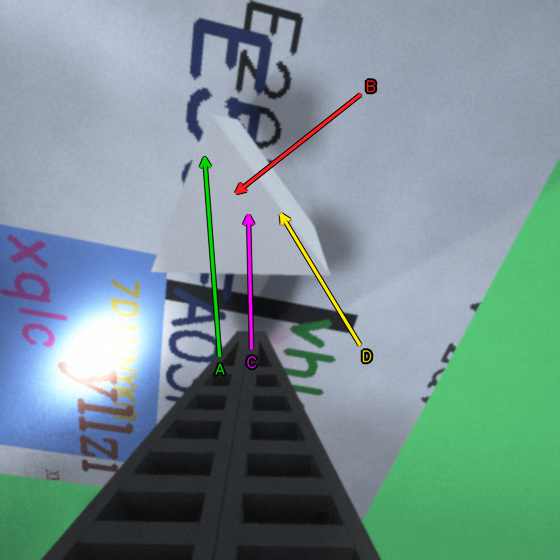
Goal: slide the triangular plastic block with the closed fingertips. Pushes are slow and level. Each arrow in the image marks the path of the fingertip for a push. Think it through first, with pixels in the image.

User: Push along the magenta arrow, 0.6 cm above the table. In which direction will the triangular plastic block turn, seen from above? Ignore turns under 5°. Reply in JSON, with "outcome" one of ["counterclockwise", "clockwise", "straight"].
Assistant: Center of mass: (242, 206)
Path: (251, 348) to (248, 215)
The line of the push goes through the center of mass.
That leaves almost no lever to turn it.
Answer: {"outcome": "straight"}
